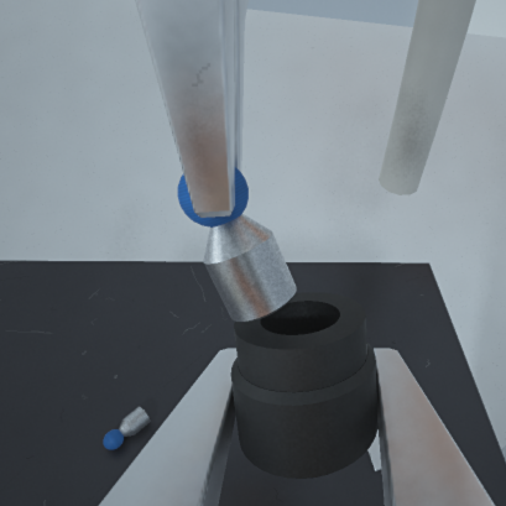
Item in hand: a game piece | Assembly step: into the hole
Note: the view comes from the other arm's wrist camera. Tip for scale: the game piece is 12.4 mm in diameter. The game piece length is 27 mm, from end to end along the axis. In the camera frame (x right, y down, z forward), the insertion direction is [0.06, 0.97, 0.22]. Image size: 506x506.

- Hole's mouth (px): (300, 316)
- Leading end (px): (264, 303)
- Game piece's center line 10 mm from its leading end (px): (241, 253)
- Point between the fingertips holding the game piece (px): (222, 207)
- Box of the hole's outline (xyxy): [260, 300, 340, 335]
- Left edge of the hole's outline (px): (260, 321)
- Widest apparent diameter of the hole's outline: 80 px
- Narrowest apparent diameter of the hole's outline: 33 px
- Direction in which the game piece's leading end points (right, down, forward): [0.35, 0.90, 0.27]
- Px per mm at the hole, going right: 5.4
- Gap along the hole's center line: 4.2 mm
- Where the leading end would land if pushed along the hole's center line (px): (267, 324)
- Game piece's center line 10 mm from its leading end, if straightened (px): (259, 248)
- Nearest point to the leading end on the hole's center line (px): (298, 295)

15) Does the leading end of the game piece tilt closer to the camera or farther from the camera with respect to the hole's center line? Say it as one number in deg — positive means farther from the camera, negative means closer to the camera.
1

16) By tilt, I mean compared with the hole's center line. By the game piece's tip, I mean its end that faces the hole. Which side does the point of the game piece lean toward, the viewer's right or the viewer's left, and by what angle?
The viewer's right, 17°

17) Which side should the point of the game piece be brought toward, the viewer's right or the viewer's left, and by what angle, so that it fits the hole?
The viewer's left, 17°

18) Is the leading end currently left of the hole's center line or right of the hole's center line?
Left

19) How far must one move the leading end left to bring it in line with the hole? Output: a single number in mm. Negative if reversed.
-6.2

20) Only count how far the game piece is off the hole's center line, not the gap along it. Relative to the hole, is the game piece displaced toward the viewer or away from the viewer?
Toward the viewer

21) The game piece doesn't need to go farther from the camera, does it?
Yes, it does.
